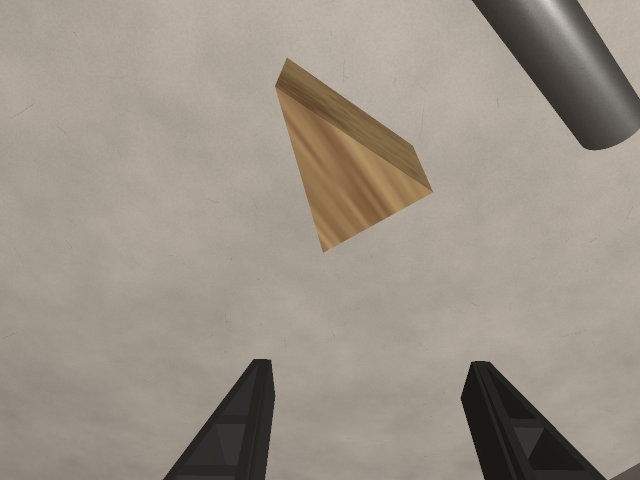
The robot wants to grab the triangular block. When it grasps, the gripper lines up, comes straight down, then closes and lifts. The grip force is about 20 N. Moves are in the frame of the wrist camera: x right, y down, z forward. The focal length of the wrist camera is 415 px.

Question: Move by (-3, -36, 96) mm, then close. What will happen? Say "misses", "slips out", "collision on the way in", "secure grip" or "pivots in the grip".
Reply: misses

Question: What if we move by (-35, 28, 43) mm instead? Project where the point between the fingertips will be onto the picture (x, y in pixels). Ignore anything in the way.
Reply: (255, 418)

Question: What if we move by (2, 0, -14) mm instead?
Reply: (388, 401)

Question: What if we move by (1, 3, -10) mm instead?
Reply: (377, 408)

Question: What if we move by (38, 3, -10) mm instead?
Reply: (542, 408)

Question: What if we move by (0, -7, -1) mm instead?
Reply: (369, 349)

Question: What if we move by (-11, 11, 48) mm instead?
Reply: (324, 363)

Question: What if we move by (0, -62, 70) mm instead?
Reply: (348, 172)

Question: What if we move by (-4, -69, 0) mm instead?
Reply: (351, 98)
